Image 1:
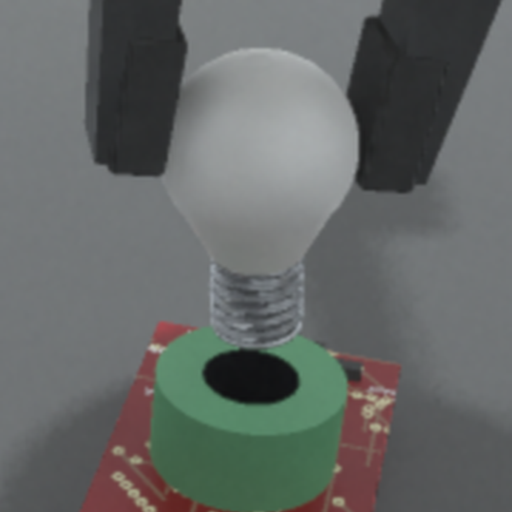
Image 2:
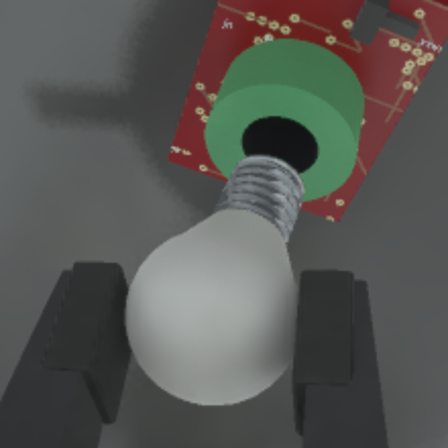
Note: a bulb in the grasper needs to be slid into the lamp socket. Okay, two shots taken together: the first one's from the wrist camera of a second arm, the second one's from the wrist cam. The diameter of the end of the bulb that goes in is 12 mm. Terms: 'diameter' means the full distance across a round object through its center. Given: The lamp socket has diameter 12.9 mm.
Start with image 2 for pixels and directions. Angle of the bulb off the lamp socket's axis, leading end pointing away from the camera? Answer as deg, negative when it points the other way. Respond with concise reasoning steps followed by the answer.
Leading end at x=269, y=181
30 mm back along its center line: x=205, y=338
If it were straight, that would be at x=226, y=339
The difference has a component of 6.2 px further from the camera
At about 4.12 px/mm, that's 6.2 / 4.12 = 1.5 mm
Its rear end leans asin(1.5 / 30) = 3° that way, so its leading end points nearer to the camera
Answer: -3
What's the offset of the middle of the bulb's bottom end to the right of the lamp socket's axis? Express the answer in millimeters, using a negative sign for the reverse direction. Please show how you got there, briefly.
Leading end at x=269, y=181, lamp socket at x=279, y=147
Gap along the axis ≈ 8.3 mm
Pushed straight in, it lands at x=279, y=146
Its miss has a component of 0.7 px to the left
Scale that way ≈ 6.13 px/mm
Offset = 0.7 / 6.13 = 0.1 mm
Answer: -0.1
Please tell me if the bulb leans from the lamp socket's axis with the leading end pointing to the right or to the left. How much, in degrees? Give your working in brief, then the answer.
Leading end at x=269, y=181
30 mm back along its center line: x=205, y=338
If it were straight, that would be at x=226, y=339
The difference has a component of 21.5 px to the left
At about 7.66 px/mm, that's 21.5 / 7.66 = 2.8 mm
Its rear end leans asin(2.8 / 30) = 5° that way, so its leading end points to the right
Answer: 5° right
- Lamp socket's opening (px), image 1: x=251, y=376
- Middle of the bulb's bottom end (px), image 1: x=256, y=324
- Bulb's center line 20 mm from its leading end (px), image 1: x=257, y=193
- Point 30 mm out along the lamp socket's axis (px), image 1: x=275, y=178
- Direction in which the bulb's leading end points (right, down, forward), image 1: [0.11, 0.80, 0.59]
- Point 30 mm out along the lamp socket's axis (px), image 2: x=240, y=290
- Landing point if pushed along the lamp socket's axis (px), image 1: x=250, y=376
